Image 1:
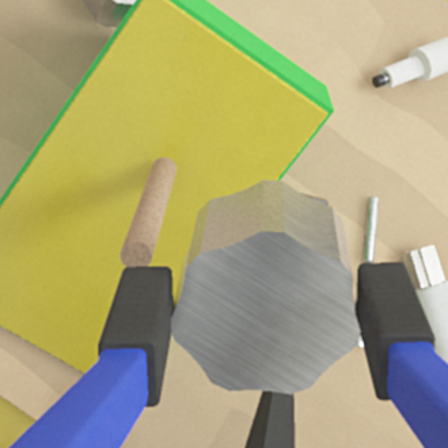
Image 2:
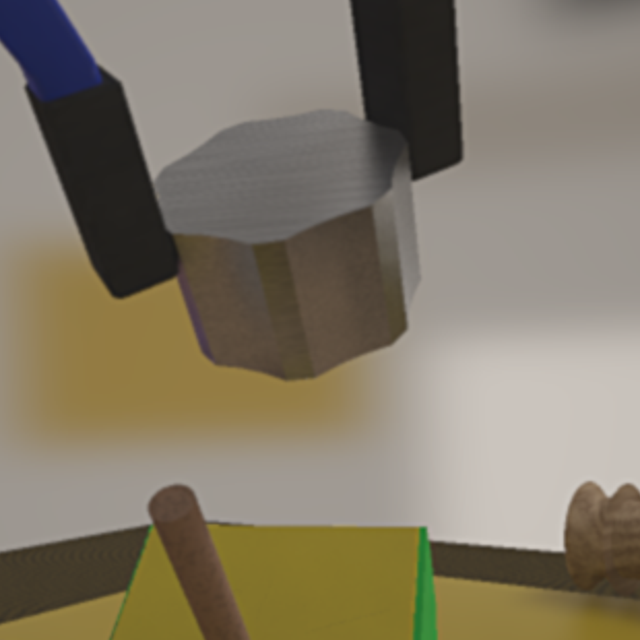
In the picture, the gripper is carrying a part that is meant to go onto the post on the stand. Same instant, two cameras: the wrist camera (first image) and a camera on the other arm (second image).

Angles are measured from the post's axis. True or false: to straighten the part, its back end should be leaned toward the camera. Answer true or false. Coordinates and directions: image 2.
false
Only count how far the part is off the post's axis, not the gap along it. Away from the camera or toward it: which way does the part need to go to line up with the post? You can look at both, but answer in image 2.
toward
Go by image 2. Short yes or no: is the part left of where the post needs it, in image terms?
No
